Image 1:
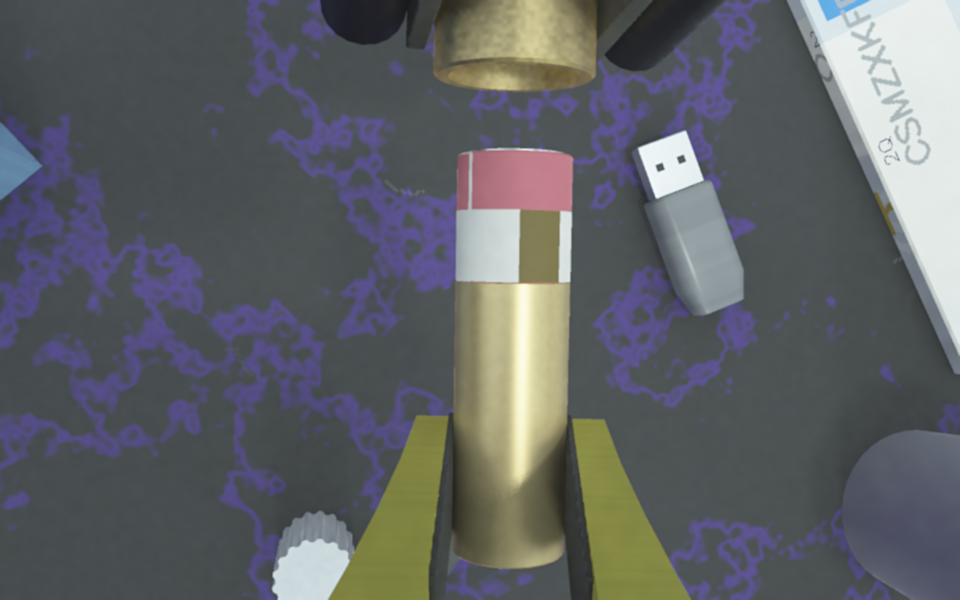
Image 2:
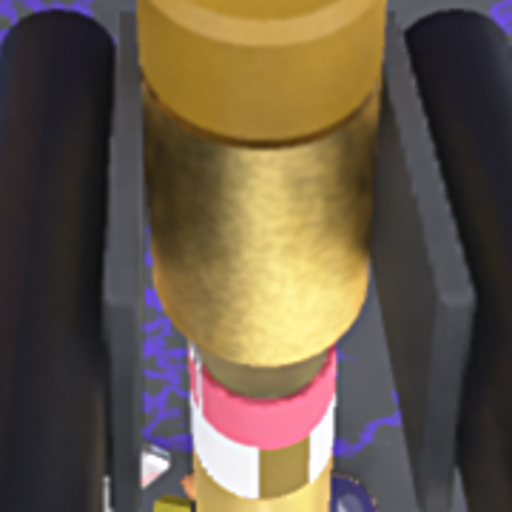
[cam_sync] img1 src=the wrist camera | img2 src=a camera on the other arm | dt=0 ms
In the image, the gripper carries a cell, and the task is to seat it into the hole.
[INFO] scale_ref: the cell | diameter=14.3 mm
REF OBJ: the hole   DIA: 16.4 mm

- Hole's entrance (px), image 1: (514, 77)
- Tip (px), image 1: (515, 154)
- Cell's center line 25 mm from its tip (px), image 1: (511, 355)
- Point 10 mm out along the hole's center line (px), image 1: (512, 159)
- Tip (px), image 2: (261, 332)
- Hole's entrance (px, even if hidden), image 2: (259, 266)
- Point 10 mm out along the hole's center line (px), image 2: (259, 332)
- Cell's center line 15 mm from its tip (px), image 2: (261, 423)
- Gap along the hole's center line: 9 mm
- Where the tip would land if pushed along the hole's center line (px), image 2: (262, 270)
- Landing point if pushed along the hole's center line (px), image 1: (516, 77)

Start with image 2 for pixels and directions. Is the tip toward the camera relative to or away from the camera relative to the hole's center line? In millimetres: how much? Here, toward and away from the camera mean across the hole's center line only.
0 mm

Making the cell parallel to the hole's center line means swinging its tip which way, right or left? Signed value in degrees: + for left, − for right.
0

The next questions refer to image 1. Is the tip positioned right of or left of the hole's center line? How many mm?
0 mm

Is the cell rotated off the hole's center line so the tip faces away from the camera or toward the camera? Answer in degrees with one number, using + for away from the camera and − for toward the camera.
0

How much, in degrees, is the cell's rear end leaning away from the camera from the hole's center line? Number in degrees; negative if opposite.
0
